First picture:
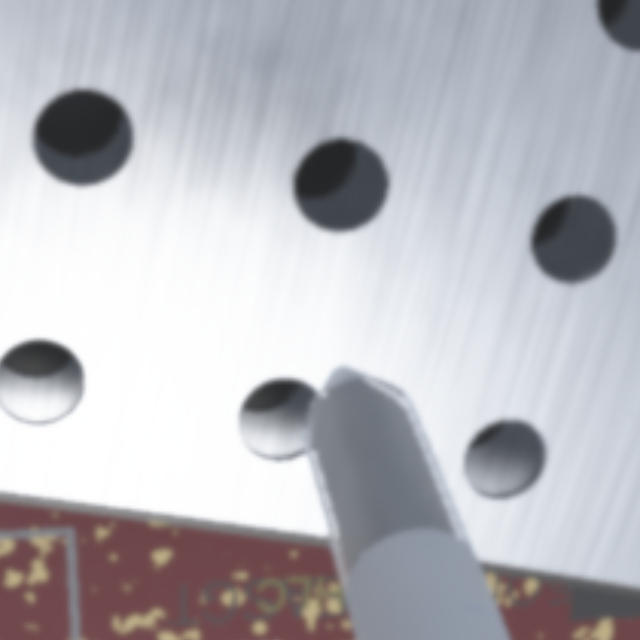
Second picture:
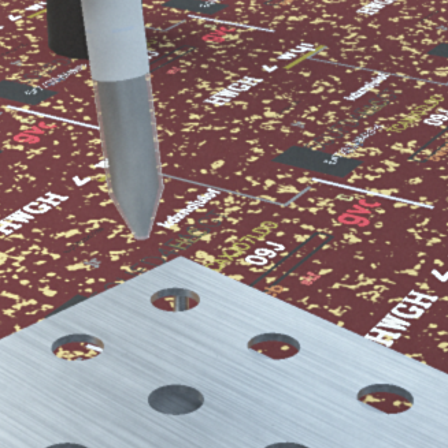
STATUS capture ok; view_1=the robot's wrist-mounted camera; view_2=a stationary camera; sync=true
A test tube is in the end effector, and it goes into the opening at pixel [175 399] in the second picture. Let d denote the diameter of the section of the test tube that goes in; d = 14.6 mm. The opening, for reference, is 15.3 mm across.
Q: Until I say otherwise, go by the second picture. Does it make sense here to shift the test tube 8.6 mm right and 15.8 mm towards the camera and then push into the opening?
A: Not yet. Swing the test tube's back end 6° right and 6° towards the camera, pivoting on its tip. Then make that move, and guide it straight in.
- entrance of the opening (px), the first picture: (341, 185)
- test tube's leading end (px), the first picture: (341, 377)
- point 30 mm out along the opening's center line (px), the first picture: (389, 236)
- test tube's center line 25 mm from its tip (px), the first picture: (379, 483)
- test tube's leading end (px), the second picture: (142, 237)
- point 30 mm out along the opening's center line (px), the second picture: (175, 302)
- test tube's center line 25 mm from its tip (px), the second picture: (130, 146)
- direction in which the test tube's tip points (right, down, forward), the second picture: [0.12, 0.90, 0.42]
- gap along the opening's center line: 41.2 mm
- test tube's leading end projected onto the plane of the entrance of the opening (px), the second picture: (144, 369)
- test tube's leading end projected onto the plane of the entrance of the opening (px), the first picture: (285, 284)
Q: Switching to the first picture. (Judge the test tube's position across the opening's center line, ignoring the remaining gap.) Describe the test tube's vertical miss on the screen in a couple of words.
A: Too far down
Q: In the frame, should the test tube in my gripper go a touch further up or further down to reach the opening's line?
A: up
